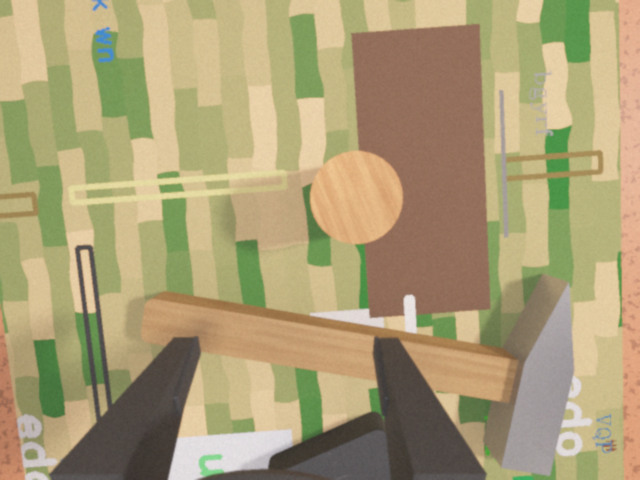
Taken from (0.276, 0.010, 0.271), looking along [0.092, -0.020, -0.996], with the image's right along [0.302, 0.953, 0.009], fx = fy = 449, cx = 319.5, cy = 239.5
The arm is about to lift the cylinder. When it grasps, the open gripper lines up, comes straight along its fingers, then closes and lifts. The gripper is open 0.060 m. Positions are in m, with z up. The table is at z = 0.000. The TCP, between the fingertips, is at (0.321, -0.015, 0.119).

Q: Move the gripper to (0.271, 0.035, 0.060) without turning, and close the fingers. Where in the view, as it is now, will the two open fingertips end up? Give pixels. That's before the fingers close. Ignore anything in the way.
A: (298, 171) and (427, 172)

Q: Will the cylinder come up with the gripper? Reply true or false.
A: true

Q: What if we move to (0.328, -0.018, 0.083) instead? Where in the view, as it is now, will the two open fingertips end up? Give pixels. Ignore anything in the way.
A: (219, 332) and (359, 333)

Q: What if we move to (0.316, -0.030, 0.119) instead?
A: (152, 343) and (325, 343)

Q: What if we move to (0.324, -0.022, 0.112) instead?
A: (187, 350) and (352, 350)
